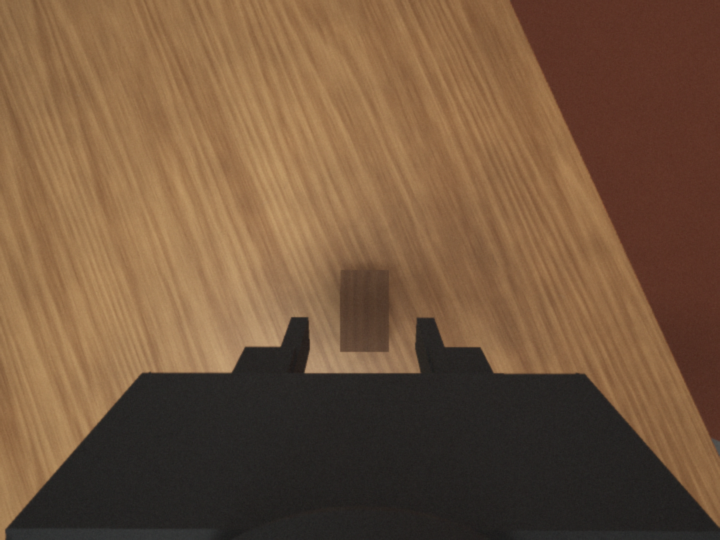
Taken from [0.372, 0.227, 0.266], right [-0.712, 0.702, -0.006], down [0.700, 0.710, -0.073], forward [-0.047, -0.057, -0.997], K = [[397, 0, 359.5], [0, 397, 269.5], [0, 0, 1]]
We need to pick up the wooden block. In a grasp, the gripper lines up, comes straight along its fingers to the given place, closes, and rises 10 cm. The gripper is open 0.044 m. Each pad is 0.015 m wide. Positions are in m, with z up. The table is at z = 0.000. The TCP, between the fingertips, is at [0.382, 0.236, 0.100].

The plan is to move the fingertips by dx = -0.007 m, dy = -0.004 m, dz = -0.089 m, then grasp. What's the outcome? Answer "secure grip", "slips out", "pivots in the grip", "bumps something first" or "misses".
secure grip

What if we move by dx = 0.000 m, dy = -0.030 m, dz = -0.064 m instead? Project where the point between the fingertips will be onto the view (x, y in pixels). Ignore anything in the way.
[326, 285]

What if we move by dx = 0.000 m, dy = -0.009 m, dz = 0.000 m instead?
[347, 316]
